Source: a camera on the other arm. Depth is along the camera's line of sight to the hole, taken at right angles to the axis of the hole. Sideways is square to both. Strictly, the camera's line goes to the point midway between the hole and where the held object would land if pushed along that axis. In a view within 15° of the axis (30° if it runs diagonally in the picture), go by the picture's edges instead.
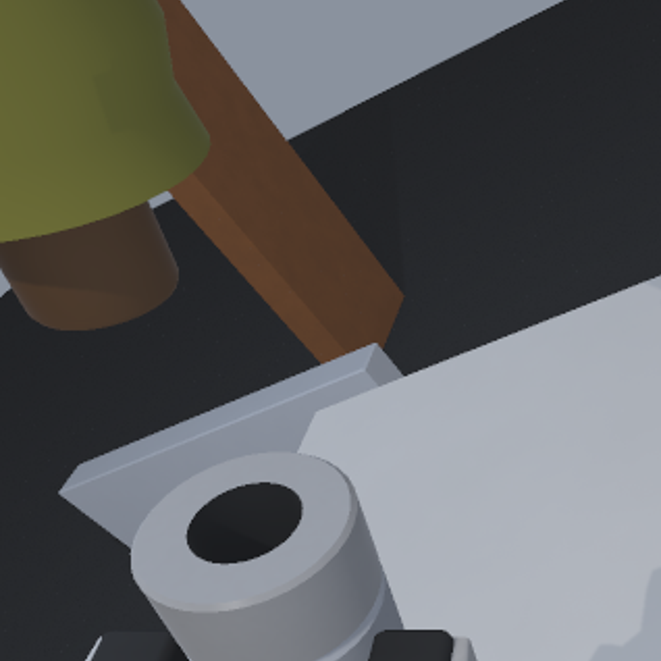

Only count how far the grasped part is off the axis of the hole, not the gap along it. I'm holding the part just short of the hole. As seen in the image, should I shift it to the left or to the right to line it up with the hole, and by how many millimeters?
To the right, 1.1 mm
